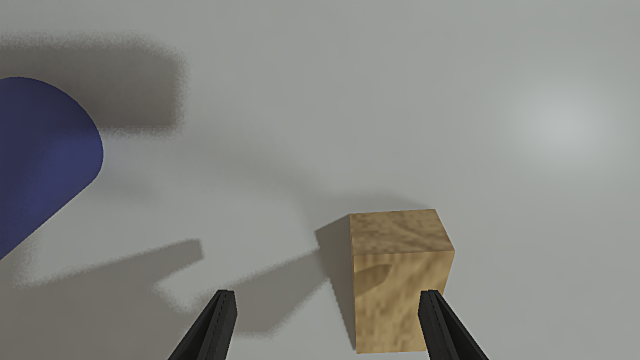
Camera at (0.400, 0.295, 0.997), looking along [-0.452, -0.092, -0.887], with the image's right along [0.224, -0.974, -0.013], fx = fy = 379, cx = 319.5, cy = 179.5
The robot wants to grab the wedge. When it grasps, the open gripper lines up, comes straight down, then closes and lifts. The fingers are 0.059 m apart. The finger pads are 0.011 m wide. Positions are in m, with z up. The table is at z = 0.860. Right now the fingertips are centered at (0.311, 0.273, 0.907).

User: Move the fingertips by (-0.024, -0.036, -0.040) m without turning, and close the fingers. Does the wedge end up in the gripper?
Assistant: Yes.

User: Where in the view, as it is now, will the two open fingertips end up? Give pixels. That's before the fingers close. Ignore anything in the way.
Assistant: (327, 287) and (457, 287)

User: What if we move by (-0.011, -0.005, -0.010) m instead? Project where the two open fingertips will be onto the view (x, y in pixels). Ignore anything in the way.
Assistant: (251, 306) and (416, 306)

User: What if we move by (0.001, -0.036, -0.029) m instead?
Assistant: (341, 261) and (490, 261)
